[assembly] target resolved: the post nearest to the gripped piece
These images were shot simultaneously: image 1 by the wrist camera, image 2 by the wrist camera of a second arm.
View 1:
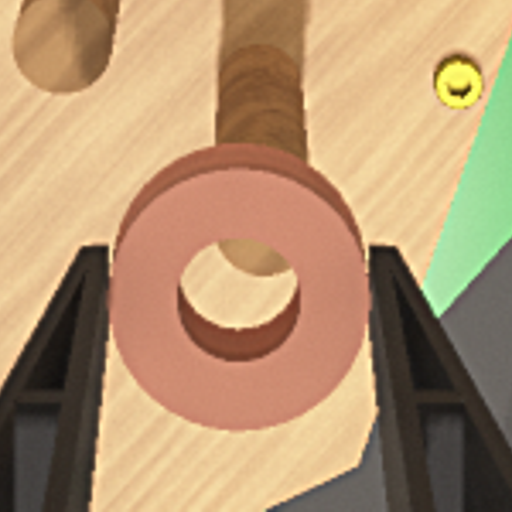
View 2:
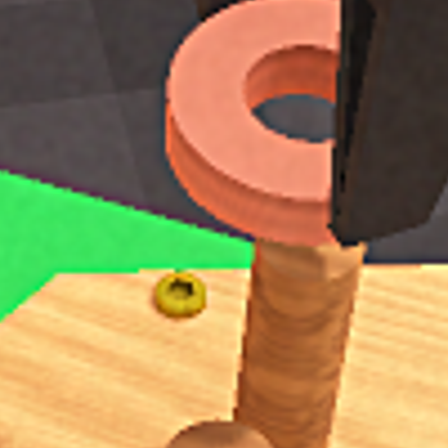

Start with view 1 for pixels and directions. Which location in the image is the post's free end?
[263, 226]

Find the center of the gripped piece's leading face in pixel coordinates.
[238, 268]

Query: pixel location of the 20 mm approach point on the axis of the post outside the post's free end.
[267, 332]

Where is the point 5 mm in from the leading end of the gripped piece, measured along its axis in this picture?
[238, 296]

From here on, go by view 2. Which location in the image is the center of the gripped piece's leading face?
[302, 141]

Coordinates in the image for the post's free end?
[310, 238]

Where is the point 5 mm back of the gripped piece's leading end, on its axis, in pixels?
[309, 98]

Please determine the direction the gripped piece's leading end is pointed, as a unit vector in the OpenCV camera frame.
[-0.04, 0.60, 0.80]

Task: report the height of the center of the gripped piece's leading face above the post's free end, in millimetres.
16 mm

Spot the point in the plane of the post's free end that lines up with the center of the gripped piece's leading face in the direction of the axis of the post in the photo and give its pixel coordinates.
[284, 270]

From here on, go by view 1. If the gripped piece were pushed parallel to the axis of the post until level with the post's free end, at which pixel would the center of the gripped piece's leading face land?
[238, 187]

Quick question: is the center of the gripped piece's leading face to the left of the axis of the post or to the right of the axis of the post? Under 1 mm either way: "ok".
left

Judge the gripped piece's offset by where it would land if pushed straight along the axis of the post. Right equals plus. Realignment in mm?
2 mm

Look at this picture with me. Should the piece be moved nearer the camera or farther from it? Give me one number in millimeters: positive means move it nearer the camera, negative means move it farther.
-4 mm

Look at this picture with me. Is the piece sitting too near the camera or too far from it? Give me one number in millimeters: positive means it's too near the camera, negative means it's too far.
+4 mm

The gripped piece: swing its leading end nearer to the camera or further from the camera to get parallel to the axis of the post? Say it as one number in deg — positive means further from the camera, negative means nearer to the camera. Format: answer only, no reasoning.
0.2

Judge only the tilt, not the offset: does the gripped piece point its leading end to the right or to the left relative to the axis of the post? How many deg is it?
right, 0.1 degrees
